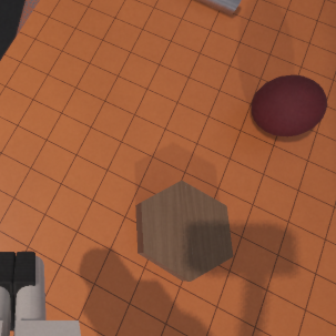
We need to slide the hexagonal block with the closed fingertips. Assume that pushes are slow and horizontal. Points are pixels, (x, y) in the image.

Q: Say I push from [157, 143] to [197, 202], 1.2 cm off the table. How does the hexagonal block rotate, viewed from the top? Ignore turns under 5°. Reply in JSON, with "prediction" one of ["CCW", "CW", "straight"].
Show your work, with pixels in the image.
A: In the image, it goes mostly down.
The center of mass is at [181, 229].
The push's line passes right of the center of mass.
Pushing down, right of the center of mass, turns it clockwise.
Answer: {"prediction": "CW"}
